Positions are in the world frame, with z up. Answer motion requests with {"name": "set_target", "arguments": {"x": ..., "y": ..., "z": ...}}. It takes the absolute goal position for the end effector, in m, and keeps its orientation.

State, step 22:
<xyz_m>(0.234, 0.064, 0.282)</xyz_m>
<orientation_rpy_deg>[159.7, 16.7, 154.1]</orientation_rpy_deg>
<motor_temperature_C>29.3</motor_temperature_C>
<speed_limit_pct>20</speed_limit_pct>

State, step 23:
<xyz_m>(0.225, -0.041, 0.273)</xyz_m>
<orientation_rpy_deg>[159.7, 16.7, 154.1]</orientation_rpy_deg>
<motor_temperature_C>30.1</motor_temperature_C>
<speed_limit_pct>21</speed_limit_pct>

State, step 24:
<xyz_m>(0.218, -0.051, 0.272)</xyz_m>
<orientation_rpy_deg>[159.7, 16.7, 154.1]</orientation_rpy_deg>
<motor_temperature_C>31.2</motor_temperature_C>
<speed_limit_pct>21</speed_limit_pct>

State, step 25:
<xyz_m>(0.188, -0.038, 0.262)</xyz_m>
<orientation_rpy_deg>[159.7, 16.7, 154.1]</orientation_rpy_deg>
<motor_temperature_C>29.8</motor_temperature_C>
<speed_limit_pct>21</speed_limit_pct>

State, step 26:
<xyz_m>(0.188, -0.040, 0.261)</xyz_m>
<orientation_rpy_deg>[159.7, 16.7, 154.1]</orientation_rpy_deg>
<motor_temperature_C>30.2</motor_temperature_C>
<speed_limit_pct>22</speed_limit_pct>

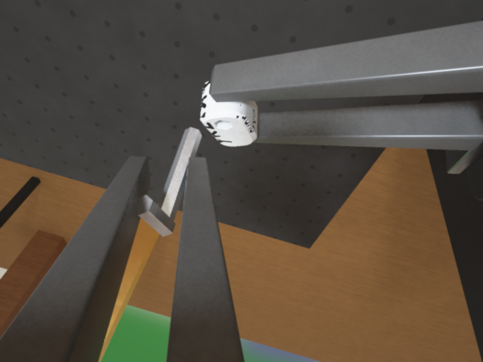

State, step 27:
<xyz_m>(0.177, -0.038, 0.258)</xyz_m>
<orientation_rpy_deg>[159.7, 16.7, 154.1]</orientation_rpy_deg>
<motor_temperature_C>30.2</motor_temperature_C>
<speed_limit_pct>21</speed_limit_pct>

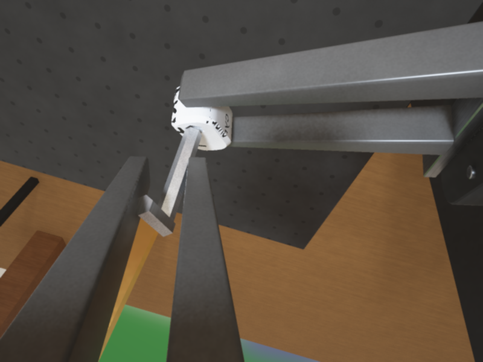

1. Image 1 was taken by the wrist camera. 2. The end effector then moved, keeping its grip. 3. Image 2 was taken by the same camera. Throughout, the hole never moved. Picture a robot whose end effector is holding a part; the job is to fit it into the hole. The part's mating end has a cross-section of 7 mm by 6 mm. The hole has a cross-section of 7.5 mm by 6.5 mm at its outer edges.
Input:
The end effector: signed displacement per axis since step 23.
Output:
(-0.048, 0.003, -0.015)

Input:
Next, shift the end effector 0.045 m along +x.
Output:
{"name": "set_target", "arguments": {"x": 0.222, "y": -0.038, "z": 0.258}}

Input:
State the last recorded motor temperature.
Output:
30.2 C
